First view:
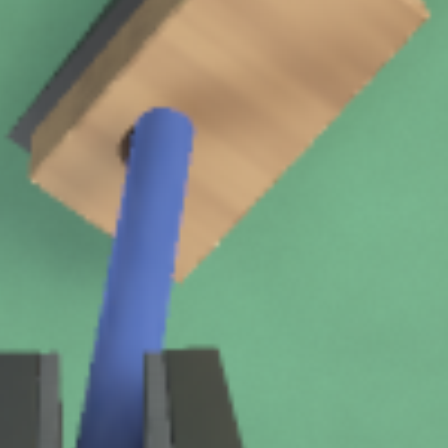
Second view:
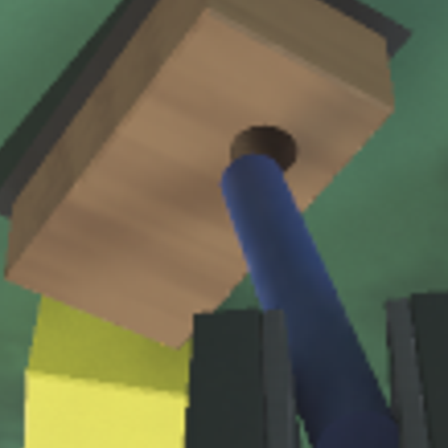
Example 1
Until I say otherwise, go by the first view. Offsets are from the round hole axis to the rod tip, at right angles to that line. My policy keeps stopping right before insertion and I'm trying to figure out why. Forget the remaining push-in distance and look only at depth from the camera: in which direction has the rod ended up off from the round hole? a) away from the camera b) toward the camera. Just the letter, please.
b

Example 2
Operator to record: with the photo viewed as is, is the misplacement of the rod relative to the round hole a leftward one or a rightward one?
Rightward

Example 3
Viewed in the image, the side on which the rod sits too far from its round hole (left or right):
Right

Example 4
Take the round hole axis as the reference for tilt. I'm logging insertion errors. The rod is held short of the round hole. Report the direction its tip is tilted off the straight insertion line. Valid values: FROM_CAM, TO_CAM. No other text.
TO_CAM

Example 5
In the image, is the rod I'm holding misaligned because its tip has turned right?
Yes

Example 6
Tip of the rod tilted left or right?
Right

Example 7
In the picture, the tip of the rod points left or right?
right
